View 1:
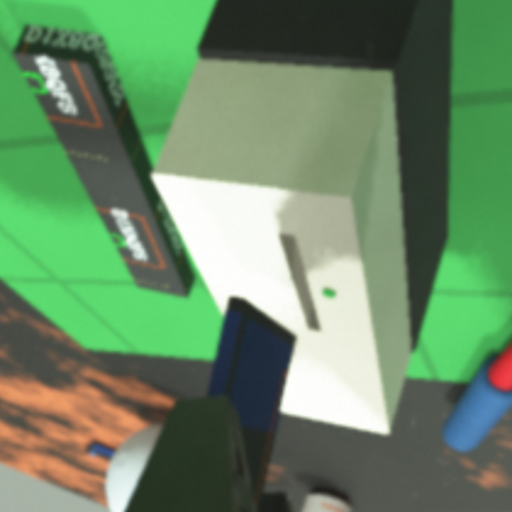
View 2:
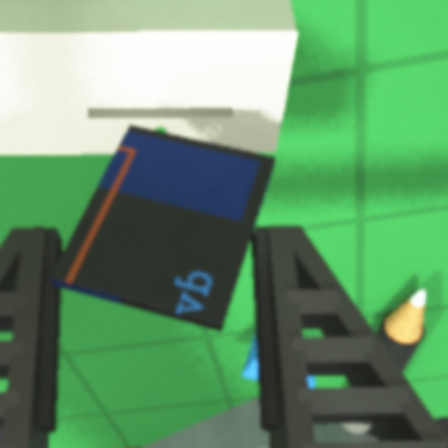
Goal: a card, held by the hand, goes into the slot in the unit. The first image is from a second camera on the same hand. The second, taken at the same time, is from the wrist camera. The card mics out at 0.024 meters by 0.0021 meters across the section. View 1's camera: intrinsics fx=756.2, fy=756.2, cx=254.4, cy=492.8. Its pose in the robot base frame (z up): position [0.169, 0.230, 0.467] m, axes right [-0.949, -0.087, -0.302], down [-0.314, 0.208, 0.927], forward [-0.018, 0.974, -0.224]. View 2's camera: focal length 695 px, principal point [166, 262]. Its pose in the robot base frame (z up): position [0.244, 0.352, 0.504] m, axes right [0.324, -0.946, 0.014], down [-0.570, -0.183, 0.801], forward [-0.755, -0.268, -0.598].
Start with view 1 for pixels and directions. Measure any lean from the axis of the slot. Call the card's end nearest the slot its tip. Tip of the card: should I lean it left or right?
Right.

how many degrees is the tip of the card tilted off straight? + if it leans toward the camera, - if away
+18°

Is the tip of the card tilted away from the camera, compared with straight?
No

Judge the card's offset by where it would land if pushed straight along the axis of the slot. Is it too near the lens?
Yes
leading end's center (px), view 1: [267, 316]
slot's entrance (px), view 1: [302, 287]
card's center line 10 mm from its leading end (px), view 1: [250, 392]
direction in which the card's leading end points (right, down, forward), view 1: [0.22, -0.97, -0.08]
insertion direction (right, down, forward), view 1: [0.30, -0.93, 0.22]
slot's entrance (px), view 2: [160, 112]
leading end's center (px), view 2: [201, 144]
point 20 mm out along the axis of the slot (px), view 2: [161, 202]
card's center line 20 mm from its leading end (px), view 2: [162, 237]
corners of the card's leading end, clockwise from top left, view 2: [129, 123], [276, 156], [274, 165], [130, 132]
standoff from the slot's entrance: 8.6 mm
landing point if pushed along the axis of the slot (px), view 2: [199, 107]
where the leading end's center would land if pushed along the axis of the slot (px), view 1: [286, 259]

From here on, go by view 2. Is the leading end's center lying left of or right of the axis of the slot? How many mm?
6.5 mm right

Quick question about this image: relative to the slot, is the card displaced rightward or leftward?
It's displaced rightward.
